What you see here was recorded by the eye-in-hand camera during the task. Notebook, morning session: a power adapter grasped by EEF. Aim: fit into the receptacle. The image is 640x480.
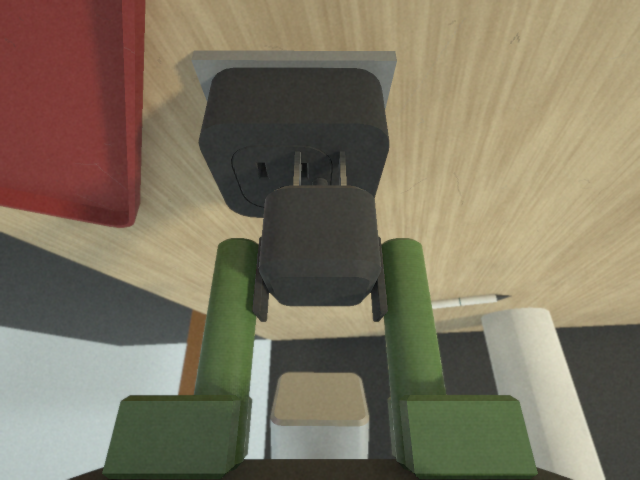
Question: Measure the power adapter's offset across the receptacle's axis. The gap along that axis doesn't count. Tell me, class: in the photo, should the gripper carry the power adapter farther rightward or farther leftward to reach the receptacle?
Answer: It should carry it farther leftward.

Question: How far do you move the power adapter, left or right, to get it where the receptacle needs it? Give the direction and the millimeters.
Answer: 11 mm left

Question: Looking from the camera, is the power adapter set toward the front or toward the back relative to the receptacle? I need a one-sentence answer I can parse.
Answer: It is set toward the front.
